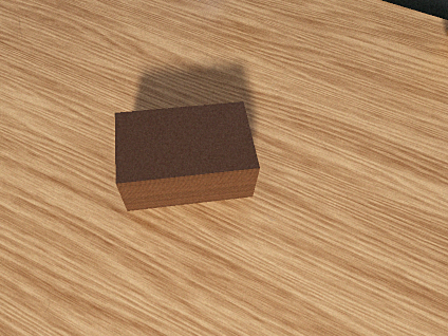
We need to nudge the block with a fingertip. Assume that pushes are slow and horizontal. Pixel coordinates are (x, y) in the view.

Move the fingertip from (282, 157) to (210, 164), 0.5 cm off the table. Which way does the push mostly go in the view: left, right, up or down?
left

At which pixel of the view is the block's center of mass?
(185, 155)

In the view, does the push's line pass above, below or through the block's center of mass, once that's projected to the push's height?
Through it

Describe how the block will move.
It slides along with almost no turn.
